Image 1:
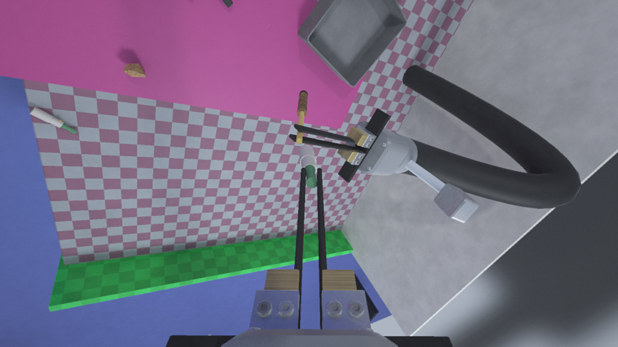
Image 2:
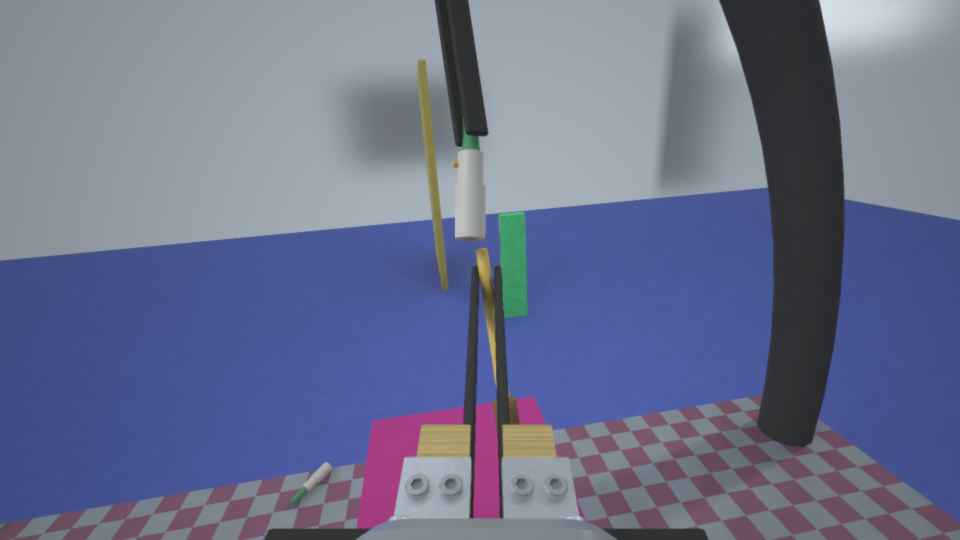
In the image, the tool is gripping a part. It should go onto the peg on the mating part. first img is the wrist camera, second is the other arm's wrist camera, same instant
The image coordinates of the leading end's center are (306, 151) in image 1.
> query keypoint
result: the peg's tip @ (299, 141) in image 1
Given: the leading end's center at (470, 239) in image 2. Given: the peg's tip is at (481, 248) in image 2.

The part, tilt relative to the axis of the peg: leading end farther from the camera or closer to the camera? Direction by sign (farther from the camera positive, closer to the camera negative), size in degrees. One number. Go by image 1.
7.9

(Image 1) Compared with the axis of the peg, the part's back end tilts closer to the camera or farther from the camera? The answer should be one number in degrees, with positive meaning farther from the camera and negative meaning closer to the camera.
-7.9

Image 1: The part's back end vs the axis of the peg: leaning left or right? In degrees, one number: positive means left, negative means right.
-4.6

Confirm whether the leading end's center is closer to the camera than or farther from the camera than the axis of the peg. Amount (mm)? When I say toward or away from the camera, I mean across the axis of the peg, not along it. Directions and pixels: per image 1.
farther, 8 mm

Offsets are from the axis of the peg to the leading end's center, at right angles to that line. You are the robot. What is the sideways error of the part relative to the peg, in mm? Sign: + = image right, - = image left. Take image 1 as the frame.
+7 mm

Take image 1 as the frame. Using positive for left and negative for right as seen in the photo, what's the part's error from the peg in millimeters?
-7 mm
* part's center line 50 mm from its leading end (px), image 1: (310, 176)
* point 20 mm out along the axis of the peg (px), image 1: (298, 152)
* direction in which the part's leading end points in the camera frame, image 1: [-0.09, -0.45, 0.89]
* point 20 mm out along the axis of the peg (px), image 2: (475, 207)
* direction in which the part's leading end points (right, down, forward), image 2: [-0.01, 1.00, -0.06]
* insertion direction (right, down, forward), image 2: [0.15, 0.99, -0.08]
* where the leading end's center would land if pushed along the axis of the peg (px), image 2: (471, 247)
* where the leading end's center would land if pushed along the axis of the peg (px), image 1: (306, 149)

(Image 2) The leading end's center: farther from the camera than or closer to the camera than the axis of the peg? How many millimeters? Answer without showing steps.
closer, 9 mm
